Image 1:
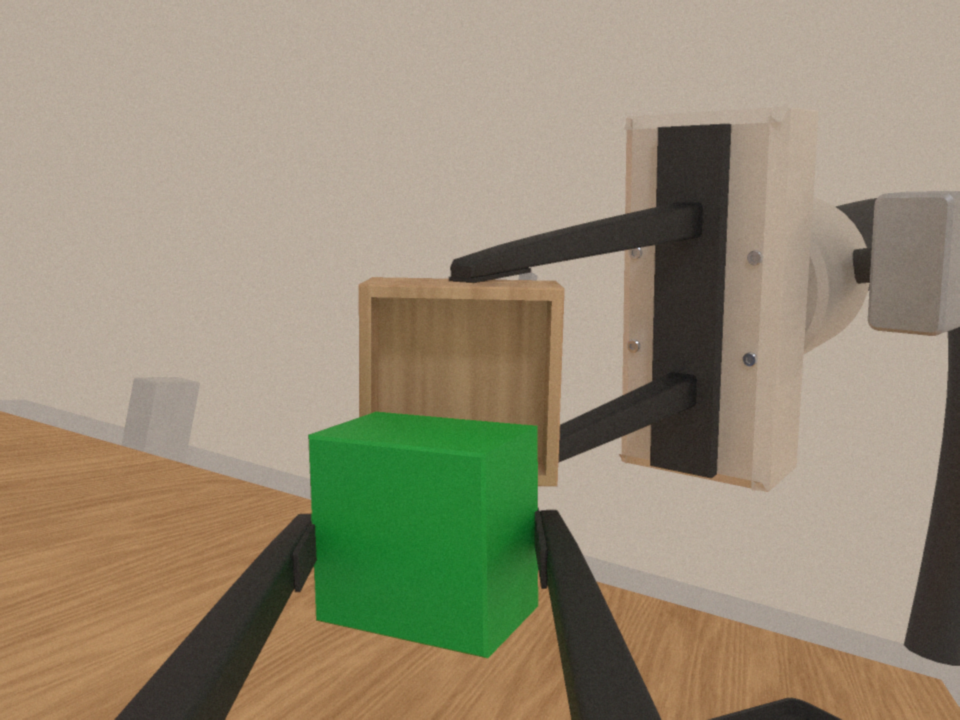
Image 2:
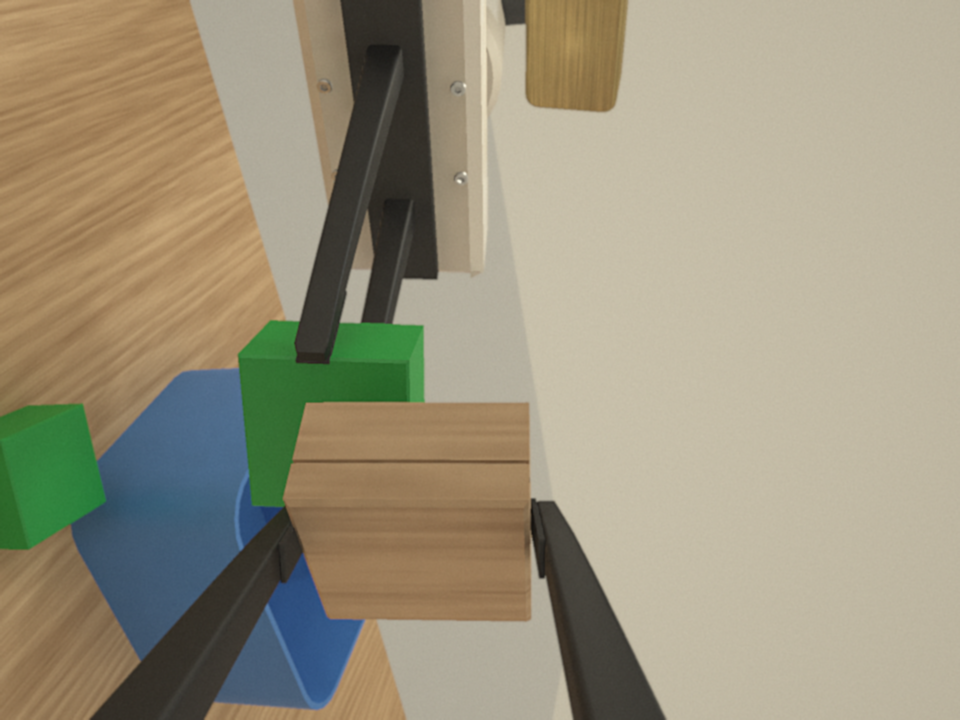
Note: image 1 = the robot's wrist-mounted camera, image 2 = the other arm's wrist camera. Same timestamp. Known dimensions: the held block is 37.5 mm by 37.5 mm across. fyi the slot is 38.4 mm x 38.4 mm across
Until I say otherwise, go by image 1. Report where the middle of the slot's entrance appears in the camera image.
(459,387)
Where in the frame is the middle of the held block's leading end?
(456,505)
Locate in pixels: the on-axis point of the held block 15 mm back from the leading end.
(420,526)
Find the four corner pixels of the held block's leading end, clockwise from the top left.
(380,413), (535,427), (536,601), (385,573)
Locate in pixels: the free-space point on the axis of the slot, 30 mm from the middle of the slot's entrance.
(455,420)
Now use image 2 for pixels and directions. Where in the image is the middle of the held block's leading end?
(326,437)
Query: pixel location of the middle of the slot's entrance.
(427,468)
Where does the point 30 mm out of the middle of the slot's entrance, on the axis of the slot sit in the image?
(438,366)
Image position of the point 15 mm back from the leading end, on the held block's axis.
(341,409)
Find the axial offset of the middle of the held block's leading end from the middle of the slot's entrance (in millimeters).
8.8
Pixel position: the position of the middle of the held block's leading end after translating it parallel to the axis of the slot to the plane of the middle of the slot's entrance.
(319,469)
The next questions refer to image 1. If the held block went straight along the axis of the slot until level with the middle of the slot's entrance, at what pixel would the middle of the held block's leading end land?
(457,491)
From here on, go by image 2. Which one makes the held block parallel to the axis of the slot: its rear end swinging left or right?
left
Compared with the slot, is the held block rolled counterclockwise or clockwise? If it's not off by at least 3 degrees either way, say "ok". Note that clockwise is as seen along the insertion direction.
ok
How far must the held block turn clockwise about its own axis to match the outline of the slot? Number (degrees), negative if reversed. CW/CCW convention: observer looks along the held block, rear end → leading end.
2
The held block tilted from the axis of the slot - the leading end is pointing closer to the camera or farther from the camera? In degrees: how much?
25 degrees closer
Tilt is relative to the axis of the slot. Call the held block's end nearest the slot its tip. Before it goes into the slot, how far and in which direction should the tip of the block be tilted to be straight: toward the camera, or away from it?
25° away from the camera
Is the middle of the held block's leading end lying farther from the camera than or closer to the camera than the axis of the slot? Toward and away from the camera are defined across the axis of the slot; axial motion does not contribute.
farther
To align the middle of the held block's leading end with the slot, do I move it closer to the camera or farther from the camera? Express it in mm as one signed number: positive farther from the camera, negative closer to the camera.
-5.6
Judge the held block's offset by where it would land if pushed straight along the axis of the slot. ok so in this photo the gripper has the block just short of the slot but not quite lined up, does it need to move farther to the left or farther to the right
farther to the right
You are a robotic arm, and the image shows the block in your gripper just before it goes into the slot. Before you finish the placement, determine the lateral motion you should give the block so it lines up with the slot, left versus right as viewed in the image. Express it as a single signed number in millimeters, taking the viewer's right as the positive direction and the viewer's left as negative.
+22.7 mm
